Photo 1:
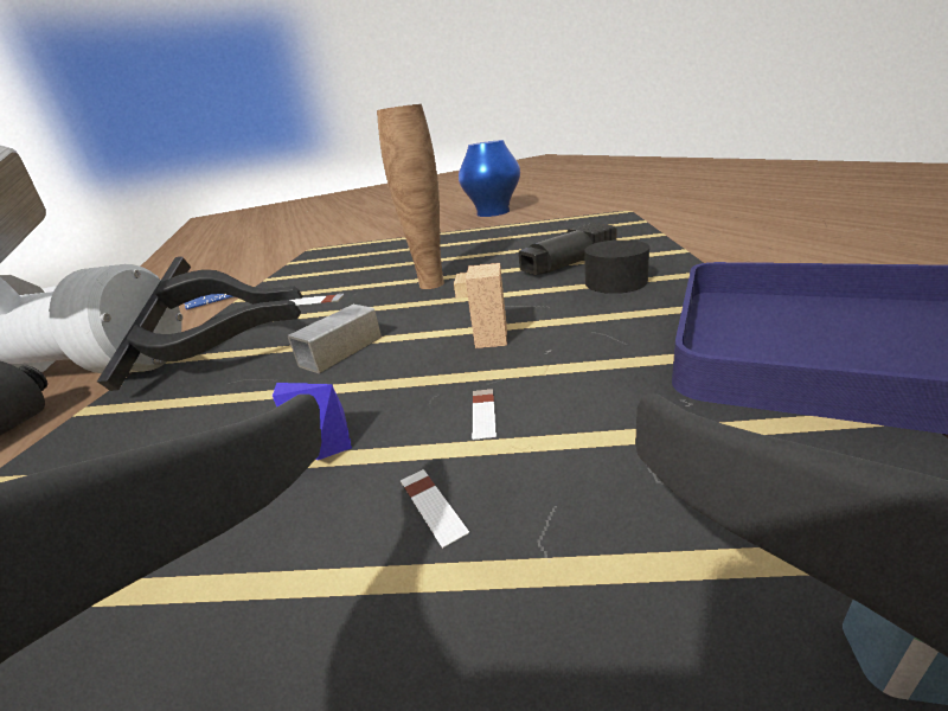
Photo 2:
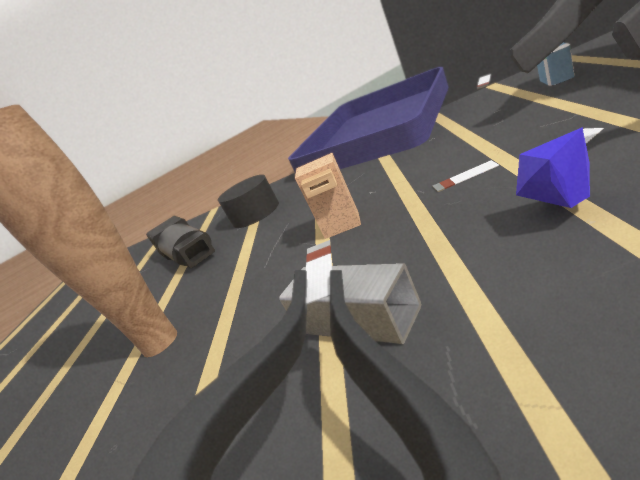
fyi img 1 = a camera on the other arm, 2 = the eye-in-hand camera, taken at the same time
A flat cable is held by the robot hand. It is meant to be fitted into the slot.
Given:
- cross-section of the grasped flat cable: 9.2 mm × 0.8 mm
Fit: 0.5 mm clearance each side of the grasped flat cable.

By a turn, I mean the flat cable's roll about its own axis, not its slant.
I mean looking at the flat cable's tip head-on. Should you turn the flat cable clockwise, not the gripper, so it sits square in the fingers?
No

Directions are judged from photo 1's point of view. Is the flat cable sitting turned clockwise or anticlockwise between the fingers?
Clockwise
